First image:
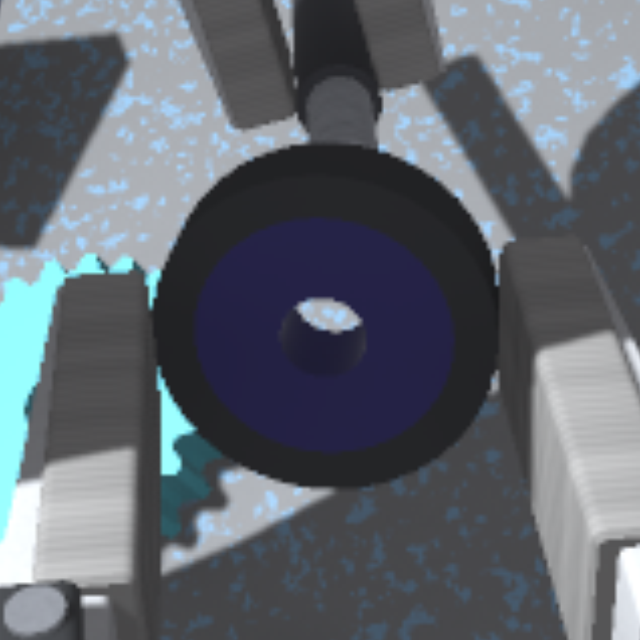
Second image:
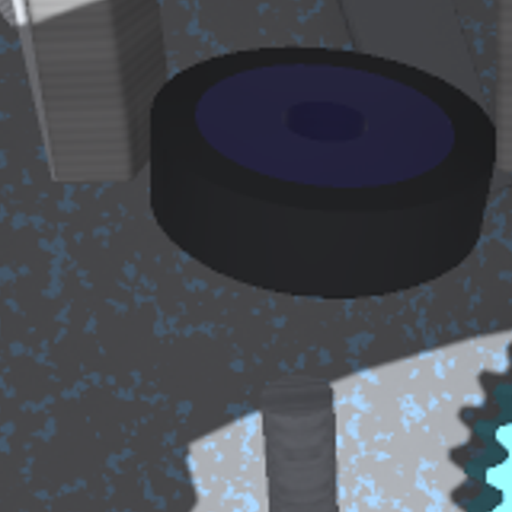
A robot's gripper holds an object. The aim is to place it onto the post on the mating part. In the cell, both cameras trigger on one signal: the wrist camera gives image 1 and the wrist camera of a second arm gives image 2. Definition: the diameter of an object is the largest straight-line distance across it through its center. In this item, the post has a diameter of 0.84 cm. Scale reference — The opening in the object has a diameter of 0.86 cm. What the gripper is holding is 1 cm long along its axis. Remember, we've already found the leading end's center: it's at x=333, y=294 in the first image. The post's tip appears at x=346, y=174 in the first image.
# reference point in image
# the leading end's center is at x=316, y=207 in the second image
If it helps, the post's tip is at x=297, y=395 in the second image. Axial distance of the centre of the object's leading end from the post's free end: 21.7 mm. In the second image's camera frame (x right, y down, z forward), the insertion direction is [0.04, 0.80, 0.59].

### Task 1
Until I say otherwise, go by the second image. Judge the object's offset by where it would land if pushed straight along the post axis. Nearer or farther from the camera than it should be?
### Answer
farther

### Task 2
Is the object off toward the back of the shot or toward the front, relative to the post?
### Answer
Toward the back

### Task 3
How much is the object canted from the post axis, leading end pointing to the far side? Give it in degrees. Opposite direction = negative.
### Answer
+5

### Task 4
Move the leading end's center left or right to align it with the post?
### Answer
Left

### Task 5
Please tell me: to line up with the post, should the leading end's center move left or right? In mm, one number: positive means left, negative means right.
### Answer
+3

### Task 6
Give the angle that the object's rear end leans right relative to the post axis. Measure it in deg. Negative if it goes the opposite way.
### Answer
+7

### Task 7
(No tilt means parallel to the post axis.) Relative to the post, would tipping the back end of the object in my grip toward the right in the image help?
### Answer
No

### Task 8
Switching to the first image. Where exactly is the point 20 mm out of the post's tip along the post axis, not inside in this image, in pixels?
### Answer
x=355, y=253

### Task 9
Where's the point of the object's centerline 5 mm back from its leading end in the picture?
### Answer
x=328, y=315

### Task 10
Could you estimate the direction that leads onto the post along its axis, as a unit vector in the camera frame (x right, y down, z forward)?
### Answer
[-0.04, -0.39, 0.92]

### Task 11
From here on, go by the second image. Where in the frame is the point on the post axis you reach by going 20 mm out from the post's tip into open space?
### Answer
x=288, y=238

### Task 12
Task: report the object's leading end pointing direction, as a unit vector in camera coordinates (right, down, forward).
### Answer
[-0.09, 0.75, 0.65]

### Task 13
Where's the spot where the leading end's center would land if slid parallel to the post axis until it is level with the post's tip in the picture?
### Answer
x=323, y=378

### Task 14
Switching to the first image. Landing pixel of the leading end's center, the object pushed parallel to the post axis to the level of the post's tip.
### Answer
x=326, y=204

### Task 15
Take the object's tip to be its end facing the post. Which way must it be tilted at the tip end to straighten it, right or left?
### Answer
left

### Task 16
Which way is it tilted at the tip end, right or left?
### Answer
right

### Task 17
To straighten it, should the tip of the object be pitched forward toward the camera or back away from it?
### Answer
The tip should be pitched forward toward the camera.

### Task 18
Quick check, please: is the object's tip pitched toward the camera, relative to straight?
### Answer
No
